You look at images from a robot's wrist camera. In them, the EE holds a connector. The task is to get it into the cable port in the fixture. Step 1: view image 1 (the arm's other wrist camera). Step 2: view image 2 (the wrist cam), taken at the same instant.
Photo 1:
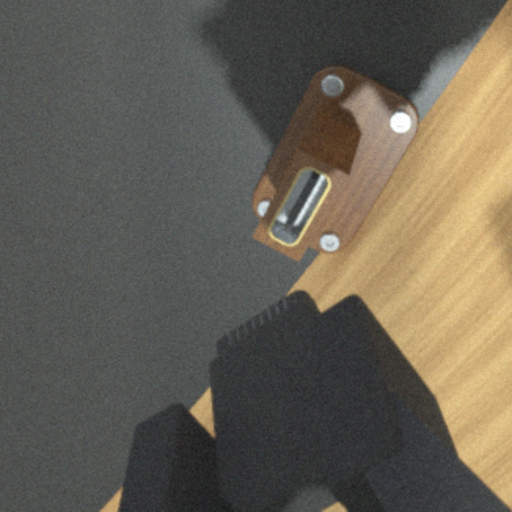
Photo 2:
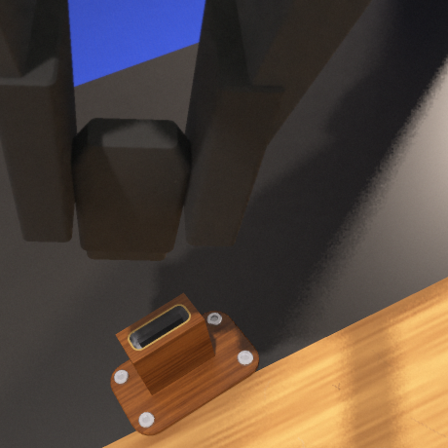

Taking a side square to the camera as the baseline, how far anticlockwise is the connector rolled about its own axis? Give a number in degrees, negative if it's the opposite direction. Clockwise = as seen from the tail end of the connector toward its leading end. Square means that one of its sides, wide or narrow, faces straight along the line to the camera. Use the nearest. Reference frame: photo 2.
2
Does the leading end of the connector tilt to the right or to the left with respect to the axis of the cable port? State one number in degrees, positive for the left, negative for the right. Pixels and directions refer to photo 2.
12
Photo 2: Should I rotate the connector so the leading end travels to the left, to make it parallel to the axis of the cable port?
No
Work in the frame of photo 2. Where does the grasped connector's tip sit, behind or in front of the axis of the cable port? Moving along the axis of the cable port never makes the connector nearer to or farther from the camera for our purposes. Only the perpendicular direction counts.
In front
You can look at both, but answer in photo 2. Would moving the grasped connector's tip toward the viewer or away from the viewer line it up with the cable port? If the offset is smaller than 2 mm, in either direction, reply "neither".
Away
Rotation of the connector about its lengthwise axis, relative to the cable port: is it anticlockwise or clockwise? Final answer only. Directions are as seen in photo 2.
Clockwise
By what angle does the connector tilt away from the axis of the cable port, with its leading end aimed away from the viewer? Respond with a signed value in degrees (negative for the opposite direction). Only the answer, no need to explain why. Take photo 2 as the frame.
16
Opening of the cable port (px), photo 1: (299, 207)
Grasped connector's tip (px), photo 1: (265, 325)
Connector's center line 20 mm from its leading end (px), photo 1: (279, 393)
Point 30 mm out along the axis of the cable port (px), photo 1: (270, 274)
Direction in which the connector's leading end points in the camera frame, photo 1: [-0.04, -0.35, 0.93]
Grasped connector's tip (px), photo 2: (126, 249)
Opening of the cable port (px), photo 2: (159, 327)
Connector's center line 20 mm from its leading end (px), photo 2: (128, 207)
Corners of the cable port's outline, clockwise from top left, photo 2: (127, 336), (180, 303), (191, 317), (136, 351)
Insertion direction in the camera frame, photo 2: [0.26, 0.54, 0.80]
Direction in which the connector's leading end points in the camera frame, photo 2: [-0.03, 0.39, 0.92]
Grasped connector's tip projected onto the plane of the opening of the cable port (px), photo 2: (163, 333)
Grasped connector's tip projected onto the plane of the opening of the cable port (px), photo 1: (309, 214)
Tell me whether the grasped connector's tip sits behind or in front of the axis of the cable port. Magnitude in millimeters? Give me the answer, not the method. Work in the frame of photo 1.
1 mm behind
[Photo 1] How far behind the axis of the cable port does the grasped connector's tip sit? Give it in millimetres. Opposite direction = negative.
1
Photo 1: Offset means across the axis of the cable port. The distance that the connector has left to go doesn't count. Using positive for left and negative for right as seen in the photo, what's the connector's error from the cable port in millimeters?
-3 mm
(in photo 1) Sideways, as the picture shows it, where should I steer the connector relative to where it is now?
Further left
